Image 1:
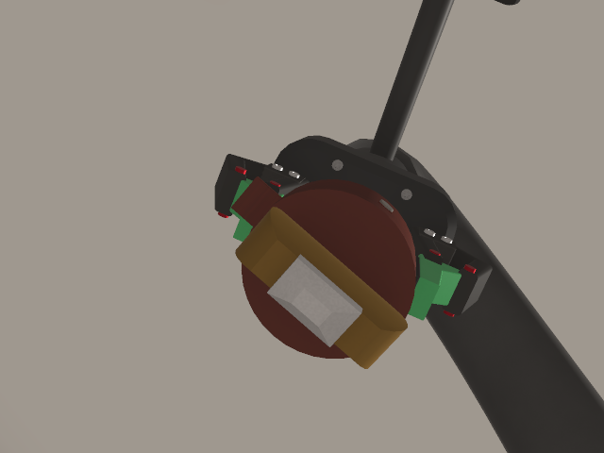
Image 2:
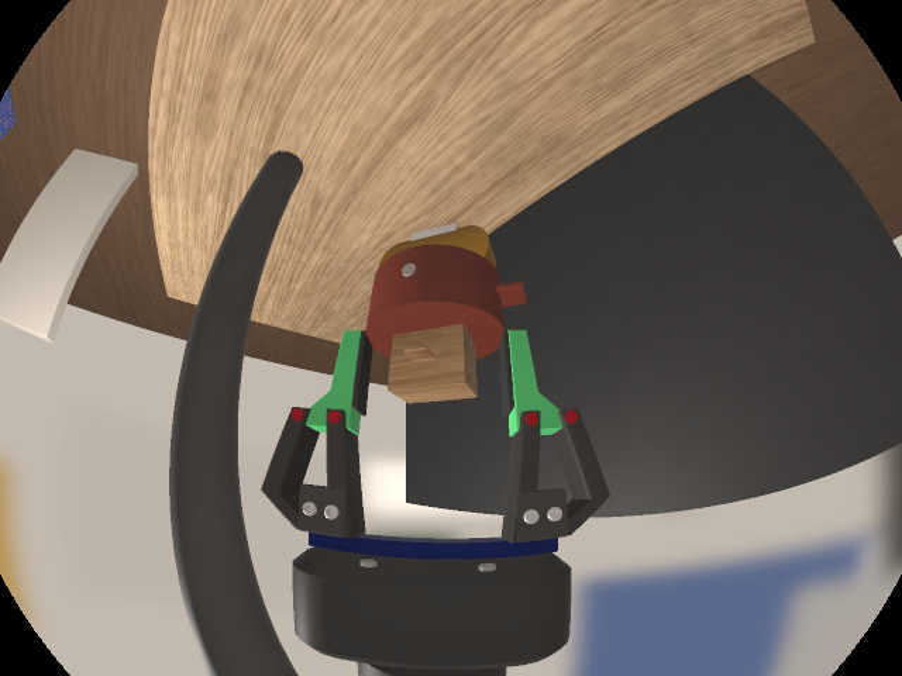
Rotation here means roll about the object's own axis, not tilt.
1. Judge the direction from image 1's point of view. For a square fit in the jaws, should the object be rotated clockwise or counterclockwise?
Counterclockwise

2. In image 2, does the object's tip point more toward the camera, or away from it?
Away
